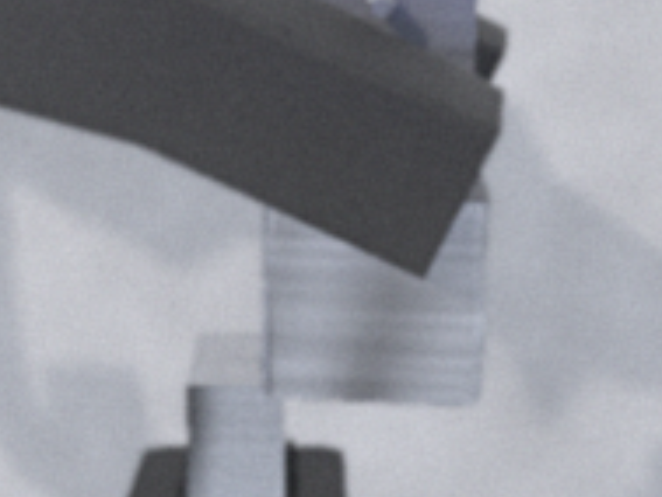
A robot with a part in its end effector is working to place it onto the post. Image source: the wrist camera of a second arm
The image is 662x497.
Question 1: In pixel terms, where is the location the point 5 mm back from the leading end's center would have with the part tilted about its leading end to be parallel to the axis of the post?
[368, 285]
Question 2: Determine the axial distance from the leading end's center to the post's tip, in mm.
2.5 mm
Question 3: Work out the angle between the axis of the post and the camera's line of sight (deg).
59°
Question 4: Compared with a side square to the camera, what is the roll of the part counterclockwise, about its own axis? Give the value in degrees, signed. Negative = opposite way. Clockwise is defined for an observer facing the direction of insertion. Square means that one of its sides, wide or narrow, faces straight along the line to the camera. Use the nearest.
+1
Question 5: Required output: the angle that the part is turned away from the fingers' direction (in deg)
67°
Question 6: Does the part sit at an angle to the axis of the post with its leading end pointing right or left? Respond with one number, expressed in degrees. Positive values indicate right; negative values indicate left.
-1
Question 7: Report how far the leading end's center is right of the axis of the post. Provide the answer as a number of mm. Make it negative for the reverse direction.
+10.5
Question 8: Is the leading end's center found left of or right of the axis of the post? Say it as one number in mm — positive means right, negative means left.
+10.5
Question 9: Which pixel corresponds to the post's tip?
[238, 358]
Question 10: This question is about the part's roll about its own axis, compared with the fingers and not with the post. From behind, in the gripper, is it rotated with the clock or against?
against
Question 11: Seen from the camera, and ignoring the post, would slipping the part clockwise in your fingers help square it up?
Yes
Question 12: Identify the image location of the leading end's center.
[368, 344]
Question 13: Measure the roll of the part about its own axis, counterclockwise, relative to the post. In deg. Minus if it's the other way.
-2
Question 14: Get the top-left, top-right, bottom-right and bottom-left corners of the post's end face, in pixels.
[197, 333], [285, 333], [282, 385], [185, 385]
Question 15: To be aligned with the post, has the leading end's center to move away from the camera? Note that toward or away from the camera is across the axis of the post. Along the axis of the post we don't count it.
Yes
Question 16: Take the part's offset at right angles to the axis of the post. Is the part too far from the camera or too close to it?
Too close to the camera, by 2.3 mm.
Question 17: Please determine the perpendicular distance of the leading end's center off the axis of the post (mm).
10.7 mm
